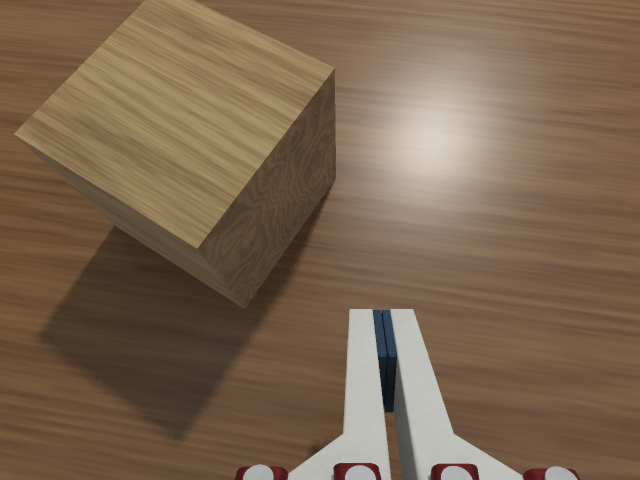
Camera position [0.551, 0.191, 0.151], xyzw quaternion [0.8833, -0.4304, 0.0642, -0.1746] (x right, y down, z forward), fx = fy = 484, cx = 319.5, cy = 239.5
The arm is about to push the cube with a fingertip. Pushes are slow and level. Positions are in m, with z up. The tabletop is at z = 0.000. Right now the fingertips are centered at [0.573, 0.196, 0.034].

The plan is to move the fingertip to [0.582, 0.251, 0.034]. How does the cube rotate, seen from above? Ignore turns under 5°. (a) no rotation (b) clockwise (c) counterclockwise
a

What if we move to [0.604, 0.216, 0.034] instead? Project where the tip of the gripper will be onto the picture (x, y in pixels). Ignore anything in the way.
[387, 199]

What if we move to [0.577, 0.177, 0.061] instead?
[489, 355]
